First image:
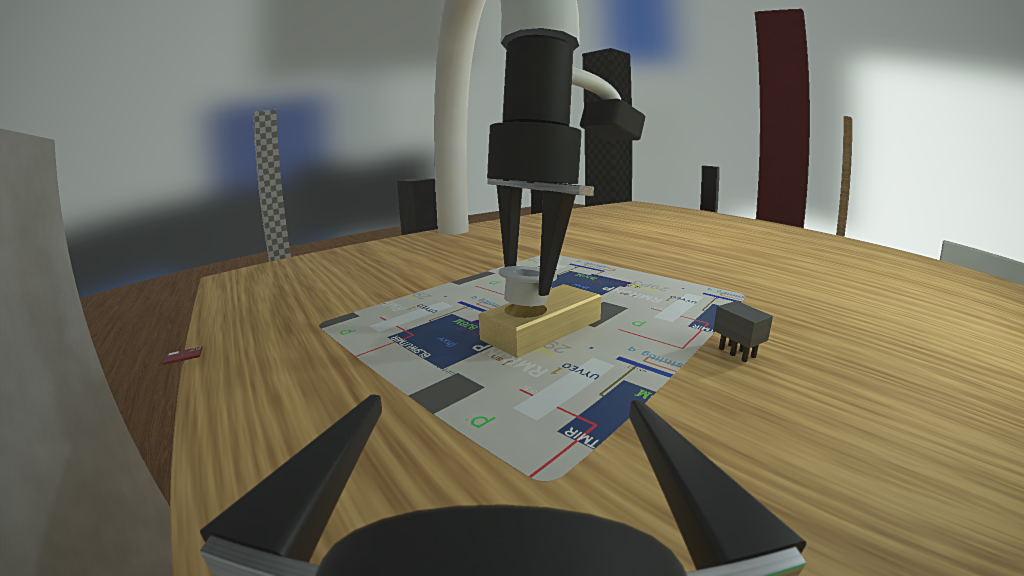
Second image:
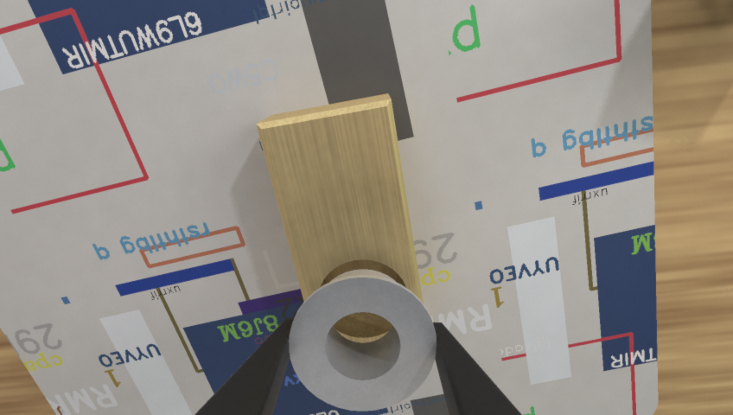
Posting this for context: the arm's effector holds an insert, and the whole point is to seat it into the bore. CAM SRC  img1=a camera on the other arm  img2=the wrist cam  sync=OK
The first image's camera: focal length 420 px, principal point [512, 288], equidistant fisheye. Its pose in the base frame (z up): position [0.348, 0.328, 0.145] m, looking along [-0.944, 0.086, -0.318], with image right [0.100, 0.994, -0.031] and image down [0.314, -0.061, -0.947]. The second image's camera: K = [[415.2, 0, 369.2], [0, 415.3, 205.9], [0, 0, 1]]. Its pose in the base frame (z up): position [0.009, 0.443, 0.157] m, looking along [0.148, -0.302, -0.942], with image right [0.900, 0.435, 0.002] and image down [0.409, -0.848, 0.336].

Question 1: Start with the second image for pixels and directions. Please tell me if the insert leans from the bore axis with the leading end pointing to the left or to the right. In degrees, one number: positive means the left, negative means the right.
0.5

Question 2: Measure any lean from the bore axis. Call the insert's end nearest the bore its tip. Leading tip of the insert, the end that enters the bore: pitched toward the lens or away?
Away

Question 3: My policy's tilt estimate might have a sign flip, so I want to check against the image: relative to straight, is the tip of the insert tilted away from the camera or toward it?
The tip is tilted away from the camera.
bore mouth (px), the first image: [525, 309]
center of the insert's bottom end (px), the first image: [525, 299]
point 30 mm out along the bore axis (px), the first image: [524, 272]
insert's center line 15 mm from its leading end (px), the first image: [527, 280]
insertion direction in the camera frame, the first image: [0.03, 0.95, 0.32]
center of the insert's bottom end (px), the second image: [363, 313]
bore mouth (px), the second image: [363, 300]
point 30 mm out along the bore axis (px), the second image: [361, 354]
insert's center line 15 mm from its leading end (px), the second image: [362, 335]
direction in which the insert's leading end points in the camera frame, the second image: [-0.01, -0.22, 0.98]
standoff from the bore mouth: 8.4 mm
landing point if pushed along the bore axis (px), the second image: [363, 300]
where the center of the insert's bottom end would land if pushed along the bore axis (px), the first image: [525, 309]

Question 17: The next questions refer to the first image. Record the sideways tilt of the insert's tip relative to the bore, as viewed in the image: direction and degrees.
Left, 6.3°

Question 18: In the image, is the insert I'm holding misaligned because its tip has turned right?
No
